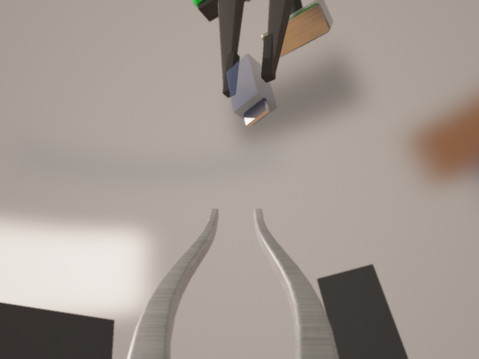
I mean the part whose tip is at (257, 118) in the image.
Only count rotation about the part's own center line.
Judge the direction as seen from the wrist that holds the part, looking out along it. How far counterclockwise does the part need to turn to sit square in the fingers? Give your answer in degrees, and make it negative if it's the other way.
8
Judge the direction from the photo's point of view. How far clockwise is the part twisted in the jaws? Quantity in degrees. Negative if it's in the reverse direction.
-8
